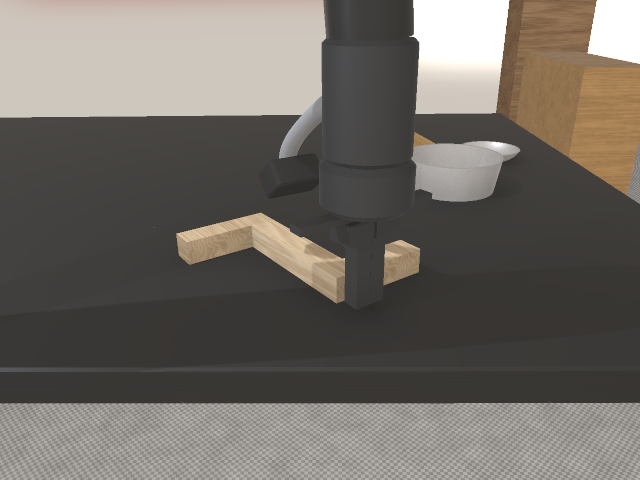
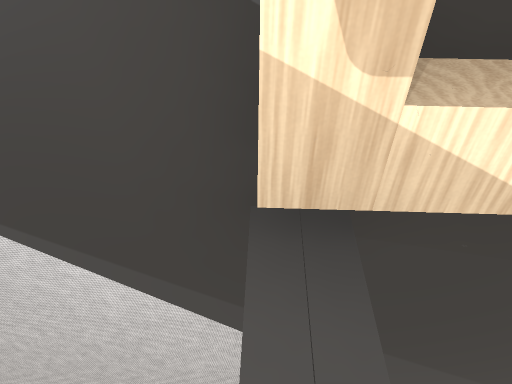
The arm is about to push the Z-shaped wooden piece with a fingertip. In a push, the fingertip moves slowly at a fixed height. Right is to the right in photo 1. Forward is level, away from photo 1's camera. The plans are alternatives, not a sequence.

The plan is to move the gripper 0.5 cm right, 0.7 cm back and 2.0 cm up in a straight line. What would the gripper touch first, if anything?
Nothing

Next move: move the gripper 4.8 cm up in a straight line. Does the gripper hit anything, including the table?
No.

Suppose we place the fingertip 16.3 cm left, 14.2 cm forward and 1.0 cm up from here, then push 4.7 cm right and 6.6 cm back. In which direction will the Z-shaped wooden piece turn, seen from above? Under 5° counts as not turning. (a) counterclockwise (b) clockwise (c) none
a

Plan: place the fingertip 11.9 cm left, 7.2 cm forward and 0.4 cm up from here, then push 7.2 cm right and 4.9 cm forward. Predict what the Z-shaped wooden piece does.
It slides, and turns clockwise by about 25° (seen from above).

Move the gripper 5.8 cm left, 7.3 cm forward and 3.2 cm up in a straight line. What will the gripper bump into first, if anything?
The Z-shaped wooden piece

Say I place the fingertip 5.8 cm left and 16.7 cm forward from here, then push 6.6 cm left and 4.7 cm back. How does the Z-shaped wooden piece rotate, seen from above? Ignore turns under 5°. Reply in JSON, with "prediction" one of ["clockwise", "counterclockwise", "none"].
{"prediction": "counterclockwise"}

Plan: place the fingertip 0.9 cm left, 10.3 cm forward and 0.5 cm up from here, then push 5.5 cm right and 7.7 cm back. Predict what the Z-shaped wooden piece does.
It slides, and turns clockwise by about 10° (seen from above).

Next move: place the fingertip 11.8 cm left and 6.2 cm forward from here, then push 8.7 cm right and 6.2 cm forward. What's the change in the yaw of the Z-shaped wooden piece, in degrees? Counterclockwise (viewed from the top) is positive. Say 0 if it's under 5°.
-31

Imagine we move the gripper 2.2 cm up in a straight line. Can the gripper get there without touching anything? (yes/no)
yes

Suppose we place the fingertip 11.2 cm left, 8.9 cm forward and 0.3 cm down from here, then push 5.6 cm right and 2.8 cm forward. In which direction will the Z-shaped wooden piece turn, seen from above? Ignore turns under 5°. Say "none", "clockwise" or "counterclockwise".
clockwise

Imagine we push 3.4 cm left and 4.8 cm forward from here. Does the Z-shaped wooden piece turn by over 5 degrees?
No

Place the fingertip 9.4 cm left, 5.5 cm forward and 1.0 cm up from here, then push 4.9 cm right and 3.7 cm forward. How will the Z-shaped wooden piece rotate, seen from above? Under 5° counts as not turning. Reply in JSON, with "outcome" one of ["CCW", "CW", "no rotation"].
{"outcome": "no rotation"}

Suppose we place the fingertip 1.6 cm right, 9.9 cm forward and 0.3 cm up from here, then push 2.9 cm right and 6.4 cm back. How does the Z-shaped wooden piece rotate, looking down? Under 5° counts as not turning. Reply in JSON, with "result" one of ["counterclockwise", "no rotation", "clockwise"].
{"result": "clockwise"}

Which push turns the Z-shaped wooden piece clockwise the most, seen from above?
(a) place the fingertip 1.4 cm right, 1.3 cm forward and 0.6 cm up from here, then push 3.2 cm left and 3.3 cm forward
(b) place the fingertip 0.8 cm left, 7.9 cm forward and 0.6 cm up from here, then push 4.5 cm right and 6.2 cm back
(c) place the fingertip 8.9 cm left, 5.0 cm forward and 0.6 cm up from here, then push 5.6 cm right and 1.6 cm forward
(b)
